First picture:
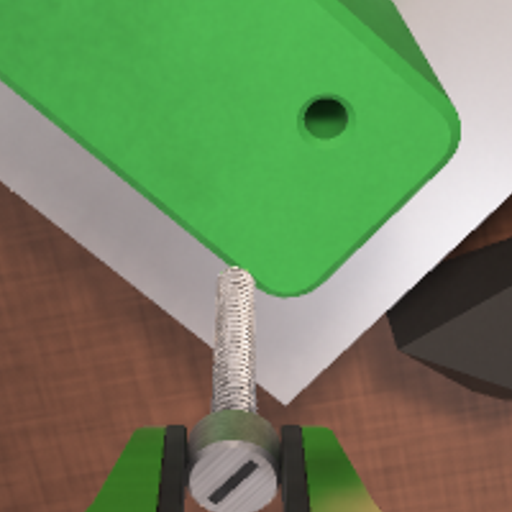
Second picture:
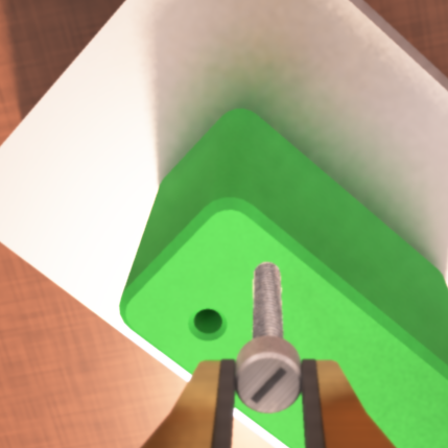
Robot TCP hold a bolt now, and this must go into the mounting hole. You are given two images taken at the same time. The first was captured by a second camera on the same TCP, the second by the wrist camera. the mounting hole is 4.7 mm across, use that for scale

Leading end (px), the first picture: [235, 282]
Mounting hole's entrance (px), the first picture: [326, 121]
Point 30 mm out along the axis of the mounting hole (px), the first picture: [359, 259]
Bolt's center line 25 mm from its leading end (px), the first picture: [233, 463]
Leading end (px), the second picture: [267, 273]
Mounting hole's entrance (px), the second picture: [207, 324]
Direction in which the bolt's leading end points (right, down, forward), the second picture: [-0.01, -0.20, 0.98]
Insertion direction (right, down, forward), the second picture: [0.00, -0.28, 0.96]
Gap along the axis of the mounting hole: 8 mm
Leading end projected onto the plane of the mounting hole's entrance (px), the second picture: [267, 245]
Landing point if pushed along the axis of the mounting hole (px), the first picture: [235, 243]
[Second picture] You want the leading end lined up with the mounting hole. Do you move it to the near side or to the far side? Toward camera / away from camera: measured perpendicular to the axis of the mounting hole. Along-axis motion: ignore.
Far side
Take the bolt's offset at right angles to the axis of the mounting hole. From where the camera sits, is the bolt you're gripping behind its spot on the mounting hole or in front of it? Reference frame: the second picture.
In front
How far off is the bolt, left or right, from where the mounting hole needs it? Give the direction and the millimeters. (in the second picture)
9 mm right
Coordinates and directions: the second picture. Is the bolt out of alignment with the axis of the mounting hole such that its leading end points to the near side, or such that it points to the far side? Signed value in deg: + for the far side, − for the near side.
4.5
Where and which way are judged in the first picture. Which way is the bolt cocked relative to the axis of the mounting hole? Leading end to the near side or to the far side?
Near side
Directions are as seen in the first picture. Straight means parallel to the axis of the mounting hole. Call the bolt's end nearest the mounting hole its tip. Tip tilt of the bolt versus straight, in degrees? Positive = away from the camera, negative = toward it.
-4.4°
